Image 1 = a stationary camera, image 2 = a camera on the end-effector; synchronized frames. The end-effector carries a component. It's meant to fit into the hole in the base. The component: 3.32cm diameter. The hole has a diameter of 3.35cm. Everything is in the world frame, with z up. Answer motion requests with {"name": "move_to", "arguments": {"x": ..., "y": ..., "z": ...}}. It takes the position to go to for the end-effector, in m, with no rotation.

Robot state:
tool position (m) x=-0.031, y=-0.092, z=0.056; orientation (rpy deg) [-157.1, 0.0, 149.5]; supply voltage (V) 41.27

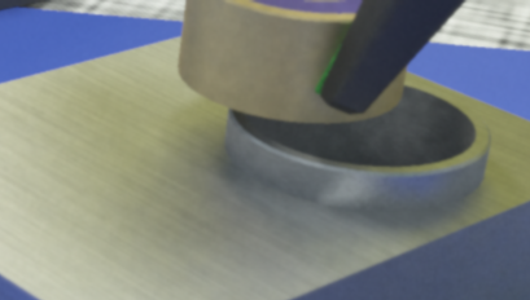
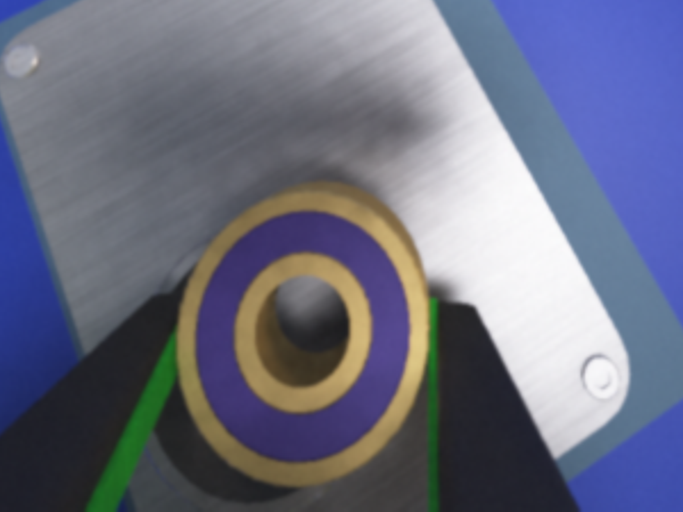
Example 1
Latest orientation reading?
[-157.1, 0.0, 149.5]
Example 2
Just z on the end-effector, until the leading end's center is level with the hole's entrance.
{"name": "move_to", "arguments": {"x": -0.031, "y": -0.092, "z": 0.053}}
